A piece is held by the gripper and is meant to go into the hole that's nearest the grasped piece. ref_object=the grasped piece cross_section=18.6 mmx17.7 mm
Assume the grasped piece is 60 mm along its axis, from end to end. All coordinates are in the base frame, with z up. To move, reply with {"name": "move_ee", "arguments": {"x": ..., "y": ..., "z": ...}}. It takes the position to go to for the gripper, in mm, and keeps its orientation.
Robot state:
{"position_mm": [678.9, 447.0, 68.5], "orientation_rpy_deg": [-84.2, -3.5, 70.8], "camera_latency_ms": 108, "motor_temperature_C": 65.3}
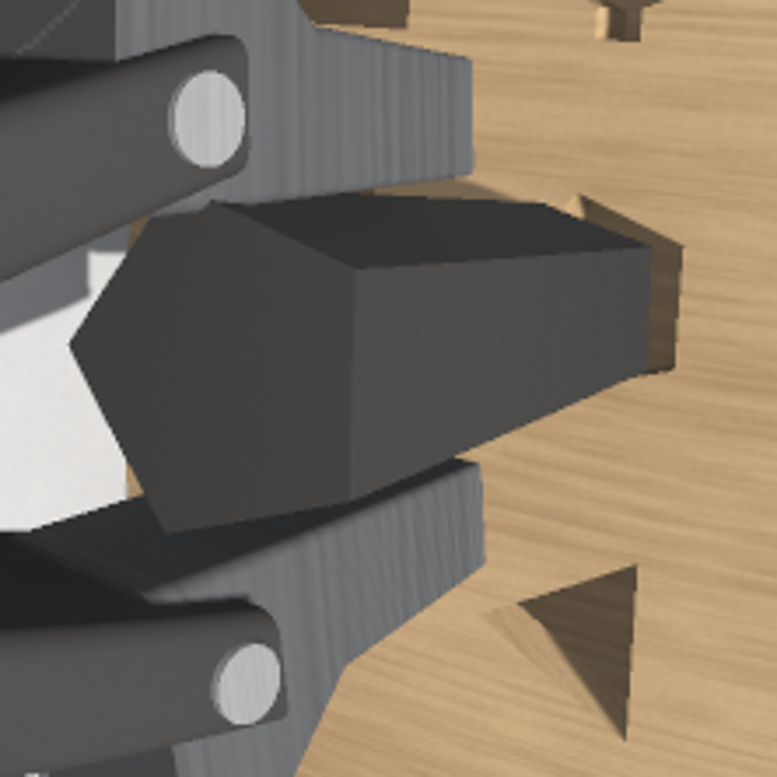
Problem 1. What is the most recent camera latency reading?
108 ms
